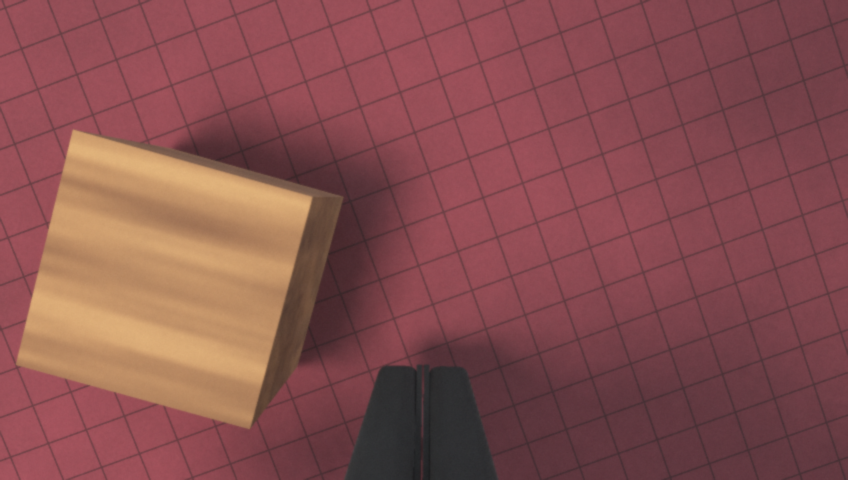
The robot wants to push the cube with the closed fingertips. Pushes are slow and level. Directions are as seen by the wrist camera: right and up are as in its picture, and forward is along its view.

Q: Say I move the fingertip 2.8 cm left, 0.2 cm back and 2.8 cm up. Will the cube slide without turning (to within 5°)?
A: No

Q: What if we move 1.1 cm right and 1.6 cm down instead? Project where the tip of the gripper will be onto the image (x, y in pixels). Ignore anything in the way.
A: (483, 466)
